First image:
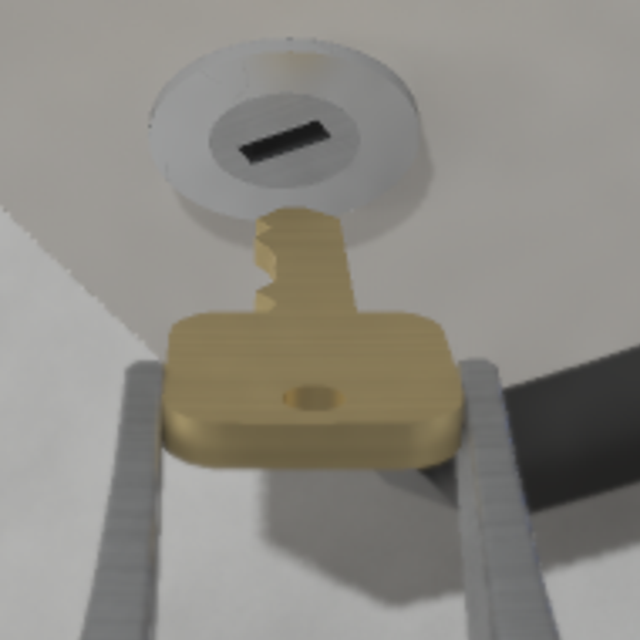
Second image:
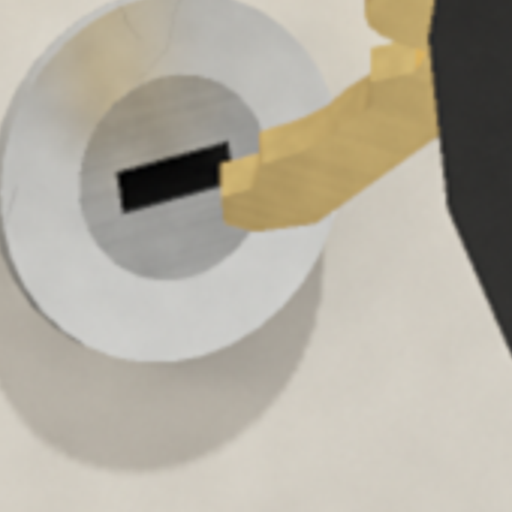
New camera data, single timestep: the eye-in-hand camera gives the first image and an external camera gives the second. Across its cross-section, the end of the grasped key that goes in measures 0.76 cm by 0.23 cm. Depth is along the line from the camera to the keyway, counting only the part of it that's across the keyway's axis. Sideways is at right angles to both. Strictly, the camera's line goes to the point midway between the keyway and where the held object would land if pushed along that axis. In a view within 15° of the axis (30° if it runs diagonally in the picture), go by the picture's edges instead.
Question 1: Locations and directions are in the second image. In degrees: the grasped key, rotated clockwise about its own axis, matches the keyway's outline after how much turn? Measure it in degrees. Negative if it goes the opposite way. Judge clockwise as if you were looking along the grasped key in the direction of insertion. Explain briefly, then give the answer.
Across its leading end, its midline runs from (239, 228) to (239, 195)
Matched to the keyway, that would run from (247, 228) to (232, 195)
So it's rolled about 29° clockwise
So: -29
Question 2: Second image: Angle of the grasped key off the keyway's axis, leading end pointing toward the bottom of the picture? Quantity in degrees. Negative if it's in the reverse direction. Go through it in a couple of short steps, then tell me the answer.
Leading end at (239, 211)
20 mm back along its center line: (416, 82)
If it were straight, that would be at (388, 270)
The difference has a component of 186.7 px toward the top of the picture
At about 16.77 px/mm, that's 186.7 / 16.77 = 11.1 mm
Its back end leans asin(11.1 / 20) = 34° that way, so its leading end points toward the bottom of the picture
So: 34
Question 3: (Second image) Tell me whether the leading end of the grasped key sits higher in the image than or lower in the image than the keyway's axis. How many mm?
lower, 0.5 mm
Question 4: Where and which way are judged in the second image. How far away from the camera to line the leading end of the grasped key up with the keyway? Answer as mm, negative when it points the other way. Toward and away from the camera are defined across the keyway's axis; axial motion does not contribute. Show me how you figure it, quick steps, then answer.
The second image: leading end at (239, 211), keyway at (175, 177)
The first image: leading end at (293, 220), keyway at (284, 142)
Let g be the gap along the axis, d the offset away from the second image's camera, and s the offset downward in the second image
s ≈ 0.5 mm
In the second image it looks 4.6 mm out along the axis: 0.46 g + 0.89 d = 4.6
In the first image it looks 7.0 mm out along the axis: 0.77 g + 0.08 d + 0.64 s = 7.0
Solving: g = 8.6 mm, d = 0.7 mm
So: -0.7
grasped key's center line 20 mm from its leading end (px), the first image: (301, 303)
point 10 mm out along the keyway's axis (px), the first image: (286, 229)
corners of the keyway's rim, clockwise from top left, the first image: (236, 146), (318, 119), (332, 137), (252, 164)
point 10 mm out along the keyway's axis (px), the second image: (243, 204)
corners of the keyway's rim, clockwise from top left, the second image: (115, 171), (228, 140), (234, 183), (122, 214)
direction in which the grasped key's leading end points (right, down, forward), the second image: [-0.60, 0.45, 0.66]
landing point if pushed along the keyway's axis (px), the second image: (181, 189)
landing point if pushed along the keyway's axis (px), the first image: (292, 146)
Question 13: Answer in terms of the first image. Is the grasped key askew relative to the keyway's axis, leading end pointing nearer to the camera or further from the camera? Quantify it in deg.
further, 34°
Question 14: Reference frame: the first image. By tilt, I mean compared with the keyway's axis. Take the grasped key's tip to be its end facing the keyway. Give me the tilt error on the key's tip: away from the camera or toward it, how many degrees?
Away from the camera, 34°
